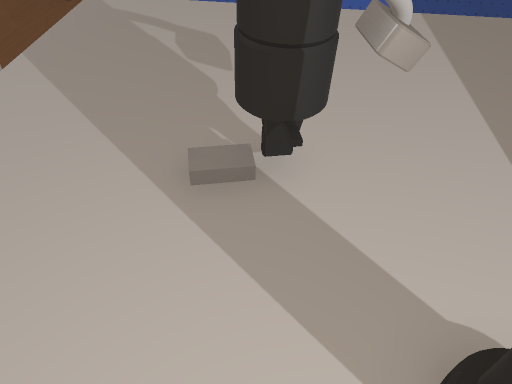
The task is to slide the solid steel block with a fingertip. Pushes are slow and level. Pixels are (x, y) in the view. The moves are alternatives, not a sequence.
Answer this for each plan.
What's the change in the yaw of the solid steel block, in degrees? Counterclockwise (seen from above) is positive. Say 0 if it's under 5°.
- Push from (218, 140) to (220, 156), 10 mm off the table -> 0
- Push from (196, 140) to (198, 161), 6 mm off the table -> 20
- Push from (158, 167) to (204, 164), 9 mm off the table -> 0
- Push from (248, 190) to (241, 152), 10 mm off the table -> 47
